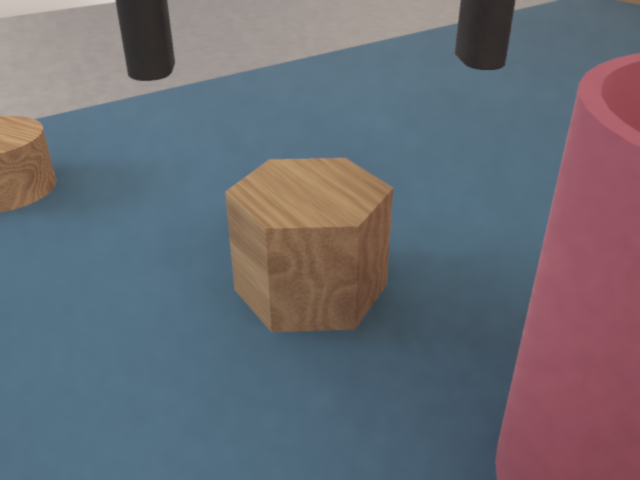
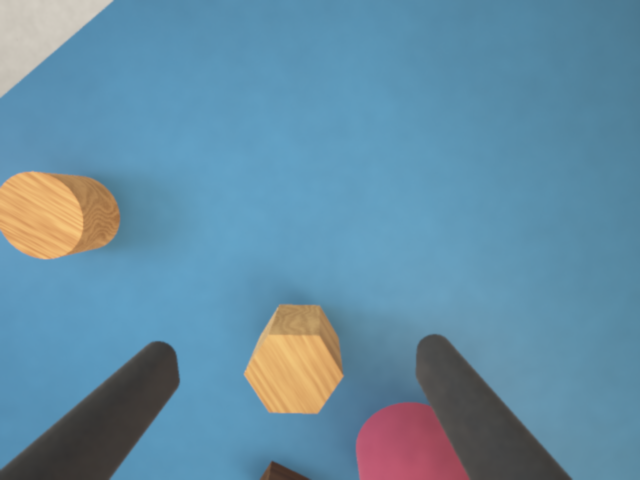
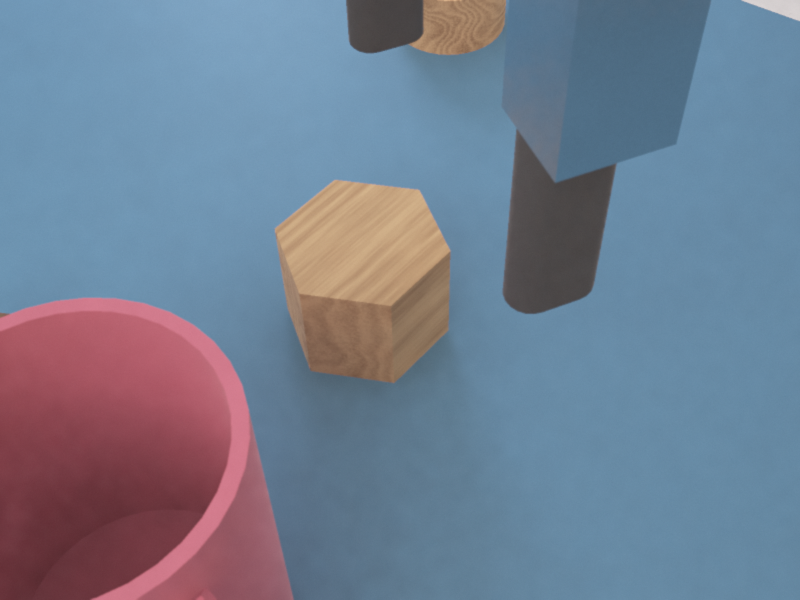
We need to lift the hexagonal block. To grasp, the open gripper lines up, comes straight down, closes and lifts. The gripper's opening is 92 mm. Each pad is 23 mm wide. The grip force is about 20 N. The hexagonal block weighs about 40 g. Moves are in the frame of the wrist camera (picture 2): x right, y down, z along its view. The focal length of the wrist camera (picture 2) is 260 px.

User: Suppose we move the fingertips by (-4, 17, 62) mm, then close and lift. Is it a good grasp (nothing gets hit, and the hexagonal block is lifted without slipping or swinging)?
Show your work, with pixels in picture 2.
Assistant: Open fingertips: (226, 345) and (372, 341)
Their height above the table: 10 mm
Way in: clear.
The fingers overlap it by 28 mm from their tips.
Width at the pads: 51 mm
Once gripped, the pads press on it head-on.
Weight: about 40 g
Center of mass: (296, 353), 1 mm horizontally from the middle of where it's gripped
The pads can hold that.
Answer: Yes

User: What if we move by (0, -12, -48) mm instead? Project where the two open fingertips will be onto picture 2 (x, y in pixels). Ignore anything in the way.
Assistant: (52, 424) and (502, 414)

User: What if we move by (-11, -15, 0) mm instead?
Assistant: (151, 327) and (387, 321)

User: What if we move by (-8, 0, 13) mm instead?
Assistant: (176, 352) and (385, 347)
